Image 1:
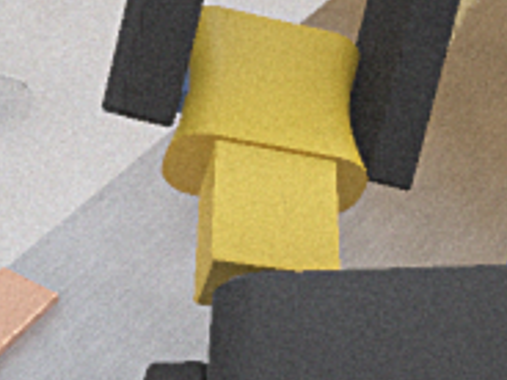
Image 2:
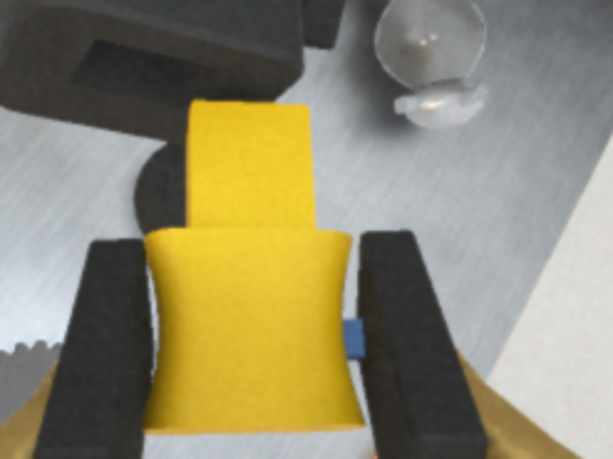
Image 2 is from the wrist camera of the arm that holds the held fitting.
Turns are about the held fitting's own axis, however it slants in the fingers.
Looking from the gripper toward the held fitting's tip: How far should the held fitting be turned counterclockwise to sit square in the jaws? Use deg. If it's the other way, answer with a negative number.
7

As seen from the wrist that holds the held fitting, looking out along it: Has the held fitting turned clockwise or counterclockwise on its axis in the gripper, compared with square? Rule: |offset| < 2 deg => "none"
Clockwise
